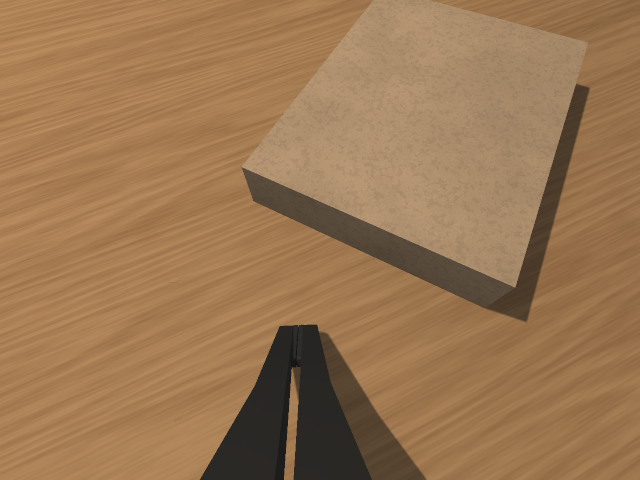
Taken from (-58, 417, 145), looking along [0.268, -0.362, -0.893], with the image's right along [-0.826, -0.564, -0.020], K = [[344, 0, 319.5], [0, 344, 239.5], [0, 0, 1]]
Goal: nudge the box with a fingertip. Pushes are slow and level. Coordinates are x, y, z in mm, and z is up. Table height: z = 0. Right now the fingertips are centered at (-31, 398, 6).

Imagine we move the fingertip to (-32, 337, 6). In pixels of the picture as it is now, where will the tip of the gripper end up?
(377, 218)

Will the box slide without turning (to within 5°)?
Yes

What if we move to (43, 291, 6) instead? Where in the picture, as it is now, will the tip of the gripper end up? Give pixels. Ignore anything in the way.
(304, 97)
